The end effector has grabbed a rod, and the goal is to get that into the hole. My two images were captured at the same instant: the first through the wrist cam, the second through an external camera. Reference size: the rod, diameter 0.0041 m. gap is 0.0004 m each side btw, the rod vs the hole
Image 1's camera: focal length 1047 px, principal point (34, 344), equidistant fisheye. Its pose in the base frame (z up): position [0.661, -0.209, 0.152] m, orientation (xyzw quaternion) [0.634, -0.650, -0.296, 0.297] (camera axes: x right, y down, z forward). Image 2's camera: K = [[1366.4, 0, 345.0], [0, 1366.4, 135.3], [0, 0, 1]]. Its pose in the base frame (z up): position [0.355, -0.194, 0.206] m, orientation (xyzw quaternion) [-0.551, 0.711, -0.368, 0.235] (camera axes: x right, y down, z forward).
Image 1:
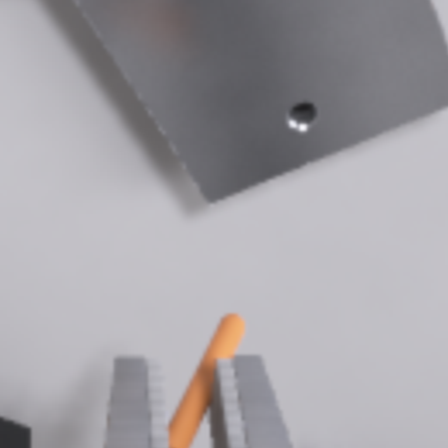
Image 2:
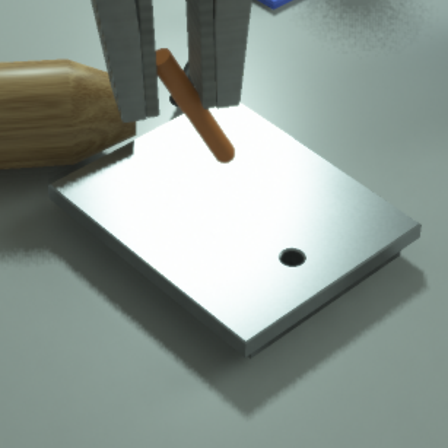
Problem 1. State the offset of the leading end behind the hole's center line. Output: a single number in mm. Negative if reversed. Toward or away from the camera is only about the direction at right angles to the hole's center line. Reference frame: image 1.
+5
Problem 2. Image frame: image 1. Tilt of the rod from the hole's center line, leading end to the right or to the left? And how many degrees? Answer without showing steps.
Right, 26 degrees
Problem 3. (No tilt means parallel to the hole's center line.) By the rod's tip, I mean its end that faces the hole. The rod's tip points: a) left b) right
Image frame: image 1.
b
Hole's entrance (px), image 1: (304, 115)
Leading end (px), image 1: (236, 318)
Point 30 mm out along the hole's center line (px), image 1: (341, 234)
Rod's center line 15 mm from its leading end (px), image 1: (202, 388)
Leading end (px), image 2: (229, 159)
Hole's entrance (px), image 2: (292, 257)
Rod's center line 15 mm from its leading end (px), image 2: (192, 106)
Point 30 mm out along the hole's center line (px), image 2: (299, 145)
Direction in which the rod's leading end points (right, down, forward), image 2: [0.37, 0.64, 0.68]
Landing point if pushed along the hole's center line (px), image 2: (225, 304)
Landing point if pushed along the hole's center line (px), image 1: (206, 161)
